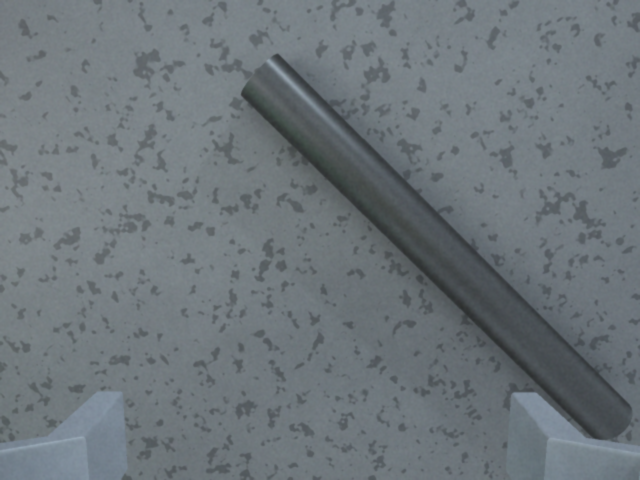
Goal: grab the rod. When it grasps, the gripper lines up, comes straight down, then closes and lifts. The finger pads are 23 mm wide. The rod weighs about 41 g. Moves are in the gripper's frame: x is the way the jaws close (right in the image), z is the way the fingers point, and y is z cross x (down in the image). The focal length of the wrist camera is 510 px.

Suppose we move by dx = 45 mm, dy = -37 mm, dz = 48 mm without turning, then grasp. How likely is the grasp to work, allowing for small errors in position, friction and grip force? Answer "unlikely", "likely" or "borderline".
likely

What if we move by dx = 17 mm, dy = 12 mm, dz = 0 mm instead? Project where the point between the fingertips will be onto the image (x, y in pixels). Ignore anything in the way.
(378, 472)

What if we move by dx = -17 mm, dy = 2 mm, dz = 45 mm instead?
(270, 370)

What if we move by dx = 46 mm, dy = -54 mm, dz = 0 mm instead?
(497, 237)
